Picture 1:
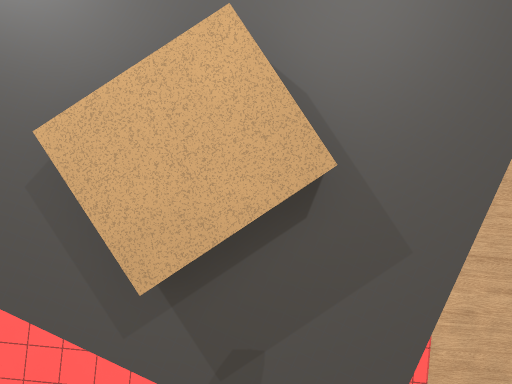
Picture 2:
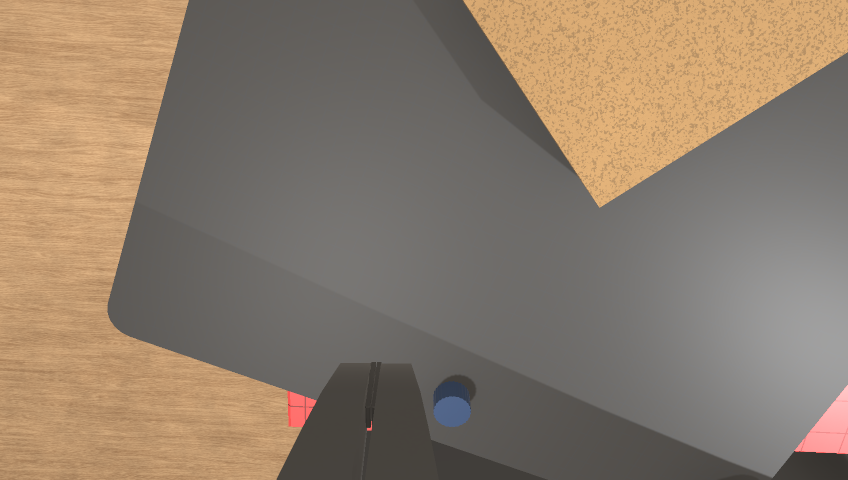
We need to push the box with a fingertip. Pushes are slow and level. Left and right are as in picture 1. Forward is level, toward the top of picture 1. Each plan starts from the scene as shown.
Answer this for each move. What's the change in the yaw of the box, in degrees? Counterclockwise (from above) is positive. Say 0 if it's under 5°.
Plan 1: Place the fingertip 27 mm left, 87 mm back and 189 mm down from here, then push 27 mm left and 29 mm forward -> 11
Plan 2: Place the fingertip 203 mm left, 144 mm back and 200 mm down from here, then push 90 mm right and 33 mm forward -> 25
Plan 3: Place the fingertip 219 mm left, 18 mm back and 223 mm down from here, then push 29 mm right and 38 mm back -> 14
